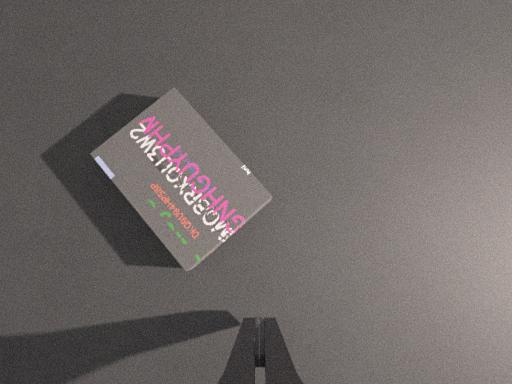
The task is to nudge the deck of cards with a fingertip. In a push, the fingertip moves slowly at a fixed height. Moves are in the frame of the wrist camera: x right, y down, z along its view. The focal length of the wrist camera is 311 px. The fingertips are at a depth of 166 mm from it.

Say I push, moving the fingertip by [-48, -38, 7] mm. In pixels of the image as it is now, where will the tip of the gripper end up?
[173, 249]

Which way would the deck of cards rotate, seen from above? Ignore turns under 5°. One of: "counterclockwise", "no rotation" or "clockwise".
clockwise
